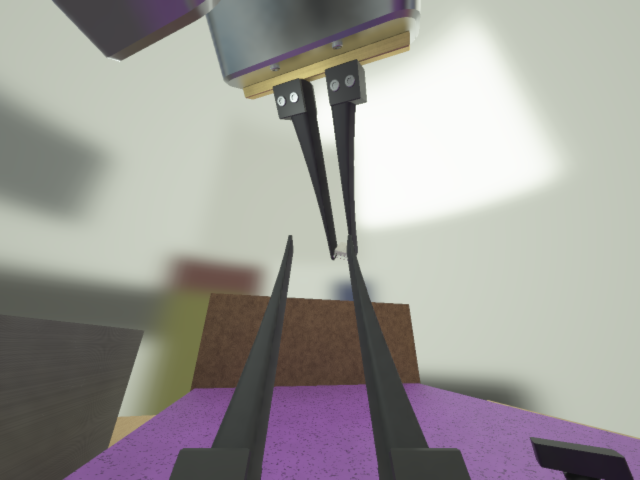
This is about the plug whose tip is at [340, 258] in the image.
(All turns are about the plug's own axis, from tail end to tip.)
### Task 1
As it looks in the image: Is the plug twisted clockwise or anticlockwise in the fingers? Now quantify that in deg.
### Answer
clockwise, 14°
